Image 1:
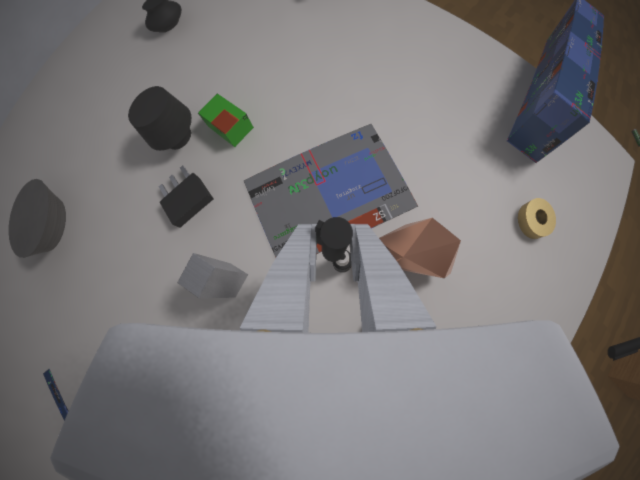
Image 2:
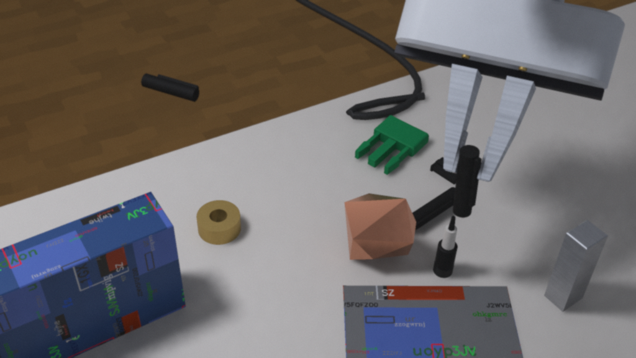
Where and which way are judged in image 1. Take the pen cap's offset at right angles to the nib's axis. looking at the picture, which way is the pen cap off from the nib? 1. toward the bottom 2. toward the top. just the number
2
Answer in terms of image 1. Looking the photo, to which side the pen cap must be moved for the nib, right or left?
Right
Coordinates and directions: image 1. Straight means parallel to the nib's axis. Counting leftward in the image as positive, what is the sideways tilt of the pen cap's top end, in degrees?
-3.4°
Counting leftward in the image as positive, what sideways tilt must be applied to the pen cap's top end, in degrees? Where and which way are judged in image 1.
3.4°
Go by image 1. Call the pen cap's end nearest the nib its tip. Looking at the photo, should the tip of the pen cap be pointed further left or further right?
It should be pointed further right.
